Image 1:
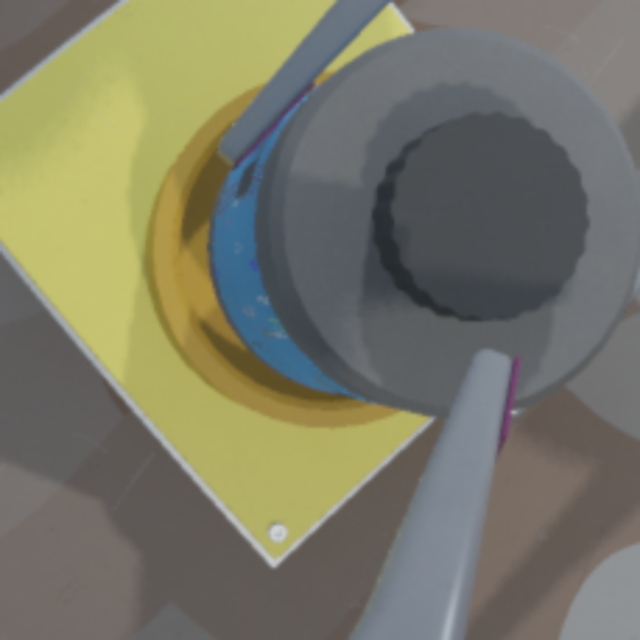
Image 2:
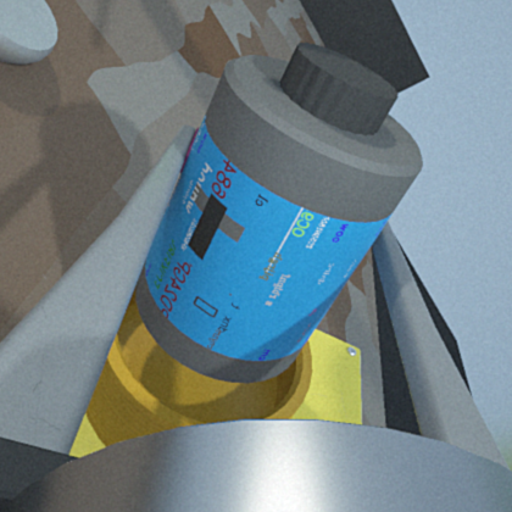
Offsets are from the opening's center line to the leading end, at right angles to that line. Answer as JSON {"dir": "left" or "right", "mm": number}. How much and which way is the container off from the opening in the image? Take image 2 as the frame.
{"dir": "left", "mm": 1}
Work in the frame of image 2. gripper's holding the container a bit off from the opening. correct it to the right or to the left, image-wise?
to the right
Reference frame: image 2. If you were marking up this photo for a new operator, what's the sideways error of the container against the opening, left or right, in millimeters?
Left, 1 mm
